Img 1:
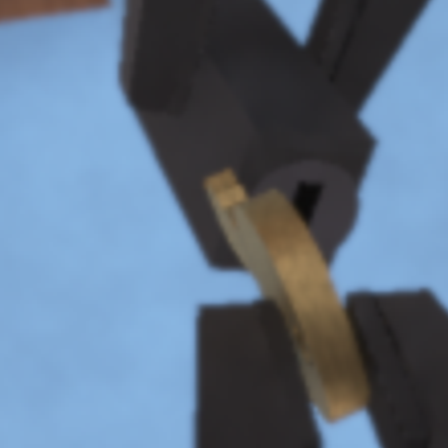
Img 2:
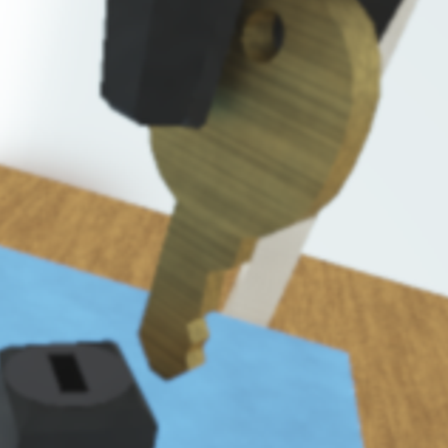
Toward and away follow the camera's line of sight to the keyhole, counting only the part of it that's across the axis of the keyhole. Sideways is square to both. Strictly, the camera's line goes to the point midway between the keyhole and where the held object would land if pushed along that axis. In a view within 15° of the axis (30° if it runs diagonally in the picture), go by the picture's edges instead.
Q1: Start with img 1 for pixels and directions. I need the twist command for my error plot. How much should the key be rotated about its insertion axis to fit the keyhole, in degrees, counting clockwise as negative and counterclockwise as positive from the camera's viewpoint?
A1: -32°

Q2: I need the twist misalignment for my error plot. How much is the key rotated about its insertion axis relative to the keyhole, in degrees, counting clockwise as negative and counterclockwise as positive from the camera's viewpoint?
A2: 32°

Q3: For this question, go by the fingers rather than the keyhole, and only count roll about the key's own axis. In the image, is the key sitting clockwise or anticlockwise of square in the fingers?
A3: anticlockwise

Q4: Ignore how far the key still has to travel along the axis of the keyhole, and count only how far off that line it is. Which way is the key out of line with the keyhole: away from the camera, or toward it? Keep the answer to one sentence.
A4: It is out of line toward the camera.

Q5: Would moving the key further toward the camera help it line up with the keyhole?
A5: No

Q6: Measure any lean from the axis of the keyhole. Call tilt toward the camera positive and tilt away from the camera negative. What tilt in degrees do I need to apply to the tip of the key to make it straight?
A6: +9°

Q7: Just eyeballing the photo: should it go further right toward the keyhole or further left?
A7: It should go further right.

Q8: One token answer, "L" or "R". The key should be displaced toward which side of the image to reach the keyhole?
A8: R

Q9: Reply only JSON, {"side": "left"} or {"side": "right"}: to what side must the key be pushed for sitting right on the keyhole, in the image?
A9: {"side": "right"}
